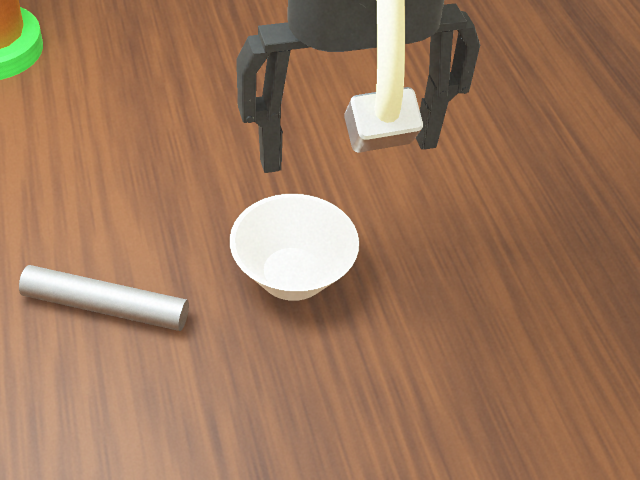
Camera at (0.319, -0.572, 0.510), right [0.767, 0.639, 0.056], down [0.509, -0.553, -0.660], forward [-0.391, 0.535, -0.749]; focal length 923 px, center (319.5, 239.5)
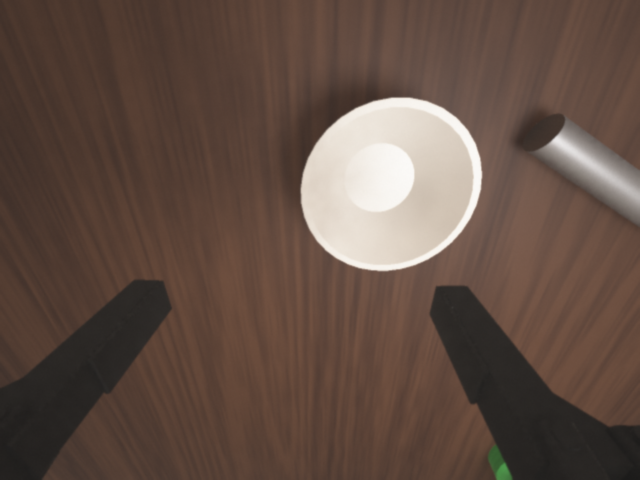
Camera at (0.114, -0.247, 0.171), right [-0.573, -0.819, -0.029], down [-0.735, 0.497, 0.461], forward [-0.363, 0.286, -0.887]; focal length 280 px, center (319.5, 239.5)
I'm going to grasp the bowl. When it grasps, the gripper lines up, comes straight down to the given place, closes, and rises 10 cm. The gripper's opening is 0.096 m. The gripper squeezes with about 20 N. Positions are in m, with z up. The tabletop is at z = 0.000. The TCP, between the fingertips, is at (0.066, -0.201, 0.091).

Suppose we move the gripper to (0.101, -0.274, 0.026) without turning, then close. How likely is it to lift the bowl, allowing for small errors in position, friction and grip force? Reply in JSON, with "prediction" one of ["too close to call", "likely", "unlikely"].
{"prediction": "unlikely"}

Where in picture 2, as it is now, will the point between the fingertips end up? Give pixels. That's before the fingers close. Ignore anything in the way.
(394, 82)

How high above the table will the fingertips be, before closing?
0.026 m

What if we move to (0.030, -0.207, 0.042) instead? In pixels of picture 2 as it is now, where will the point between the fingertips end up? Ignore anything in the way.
(354, 277)

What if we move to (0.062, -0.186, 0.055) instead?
(286, 269)

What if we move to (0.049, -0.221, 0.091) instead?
(370, 303)

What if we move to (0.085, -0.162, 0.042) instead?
(228, 247)

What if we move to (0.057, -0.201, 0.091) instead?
(313, 313)

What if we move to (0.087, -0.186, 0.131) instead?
(170, 381)

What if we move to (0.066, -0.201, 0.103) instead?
(295, 320)

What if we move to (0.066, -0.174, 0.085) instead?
(247, 316)
